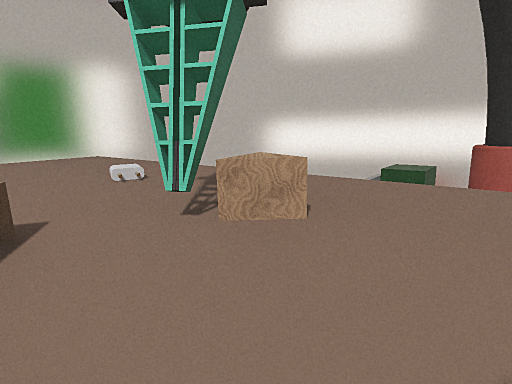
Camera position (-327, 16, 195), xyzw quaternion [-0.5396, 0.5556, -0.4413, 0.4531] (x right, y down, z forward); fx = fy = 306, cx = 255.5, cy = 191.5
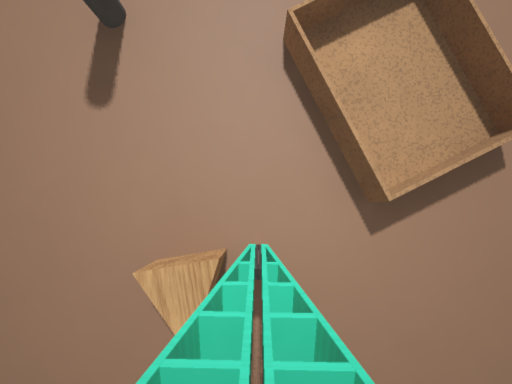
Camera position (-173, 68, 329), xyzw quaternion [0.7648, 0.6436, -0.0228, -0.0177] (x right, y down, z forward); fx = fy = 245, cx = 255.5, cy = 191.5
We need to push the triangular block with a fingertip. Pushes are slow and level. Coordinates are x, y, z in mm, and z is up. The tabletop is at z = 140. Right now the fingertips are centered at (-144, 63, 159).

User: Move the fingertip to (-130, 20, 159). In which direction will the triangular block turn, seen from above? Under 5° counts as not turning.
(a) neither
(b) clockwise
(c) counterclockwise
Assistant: c

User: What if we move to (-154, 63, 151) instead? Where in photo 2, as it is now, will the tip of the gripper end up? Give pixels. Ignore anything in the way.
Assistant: (255, 233)
